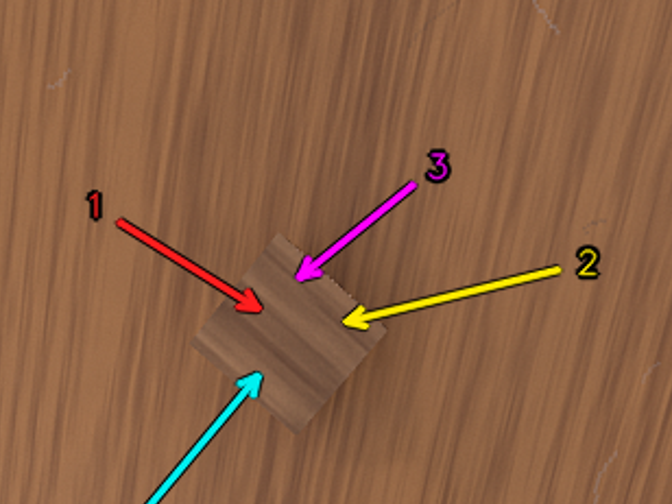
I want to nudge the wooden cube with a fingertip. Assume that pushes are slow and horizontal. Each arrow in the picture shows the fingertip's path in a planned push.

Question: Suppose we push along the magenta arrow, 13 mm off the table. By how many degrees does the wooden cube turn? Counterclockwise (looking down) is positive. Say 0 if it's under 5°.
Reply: 39
